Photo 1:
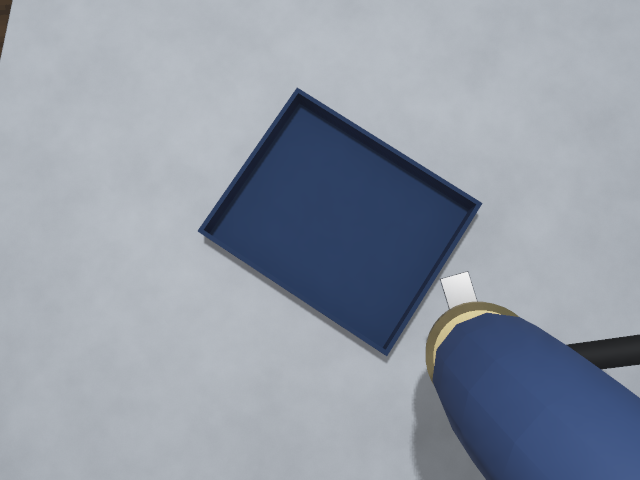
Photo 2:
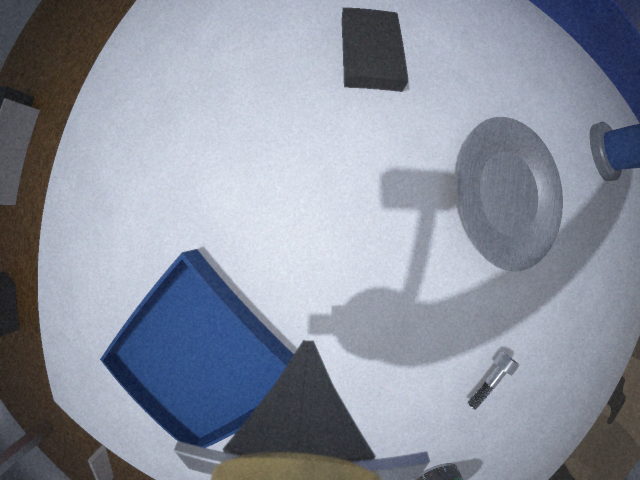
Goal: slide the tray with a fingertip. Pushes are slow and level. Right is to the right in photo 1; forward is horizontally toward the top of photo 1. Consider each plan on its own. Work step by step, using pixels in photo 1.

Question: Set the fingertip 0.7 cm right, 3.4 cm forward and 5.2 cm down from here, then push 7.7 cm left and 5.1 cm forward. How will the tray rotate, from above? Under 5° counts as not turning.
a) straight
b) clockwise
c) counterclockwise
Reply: Center of mass: (339, 221)
Path: (457, 298) to (371, 243)
Looking along the push, its line passes 0.1 cm left of the center of mass.
That leaves almost no lever to turn it.
Answer: a

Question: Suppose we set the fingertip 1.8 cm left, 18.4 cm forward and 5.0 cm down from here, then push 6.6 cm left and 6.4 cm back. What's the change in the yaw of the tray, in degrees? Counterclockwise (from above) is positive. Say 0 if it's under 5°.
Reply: Center of mass: (339, 221)
Path: (425, 138) to (356, 204)
The line of the push goes through the center of mass.
That leaves almost no lever to turn it.
Answer: 0
